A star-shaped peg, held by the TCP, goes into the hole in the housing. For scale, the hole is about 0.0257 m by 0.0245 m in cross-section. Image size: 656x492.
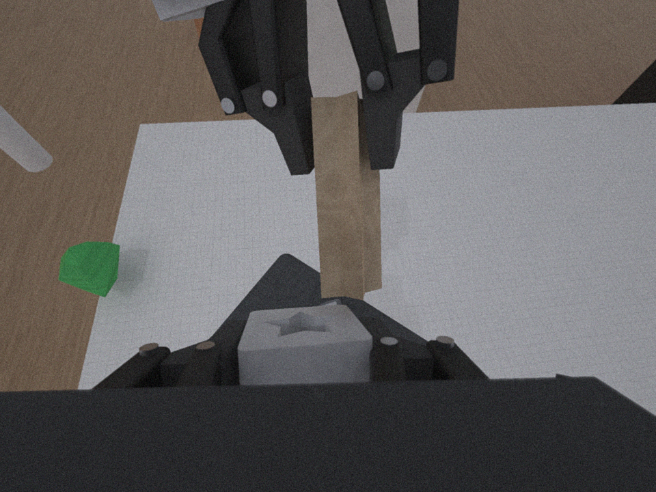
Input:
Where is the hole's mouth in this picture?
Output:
(302, 322)
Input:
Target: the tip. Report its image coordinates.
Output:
(348, 290)
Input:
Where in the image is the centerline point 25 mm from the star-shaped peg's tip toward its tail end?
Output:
(346, 223)
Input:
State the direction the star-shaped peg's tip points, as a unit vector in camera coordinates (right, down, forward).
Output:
[0.05, 0.99, 0.16]
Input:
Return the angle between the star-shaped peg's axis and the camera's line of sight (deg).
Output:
72
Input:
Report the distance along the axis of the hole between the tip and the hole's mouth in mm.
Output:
7.1 mm
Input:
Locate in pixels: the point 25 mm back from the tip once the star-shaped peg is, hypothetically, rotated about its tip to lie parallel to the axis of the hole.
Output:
(346, 222)
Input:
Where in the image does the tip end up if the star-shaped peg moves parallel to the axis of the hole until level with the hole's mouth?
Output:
(349, 308)
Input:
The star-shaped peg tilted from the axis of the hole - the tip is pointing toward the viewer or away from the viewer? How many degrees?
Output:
5 deg away
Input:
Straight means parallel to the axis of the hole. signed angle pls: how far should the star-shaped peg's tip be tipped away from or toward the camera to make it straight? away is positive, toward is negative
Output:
-5°
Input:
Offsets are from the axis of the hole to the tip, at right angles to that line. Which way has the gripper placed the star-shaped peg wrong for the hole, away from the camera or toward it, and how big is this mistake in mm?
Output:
Away from the camera, 14.6 mm.
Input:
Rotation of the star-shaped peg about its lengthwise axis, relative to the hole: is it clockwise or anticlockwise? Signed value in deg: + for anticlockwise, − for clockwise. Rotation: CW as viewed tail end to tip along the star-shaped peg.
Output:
-25
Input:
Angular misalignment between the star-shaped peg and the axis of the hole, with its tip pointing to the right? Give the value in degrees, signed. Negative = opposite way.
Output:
1
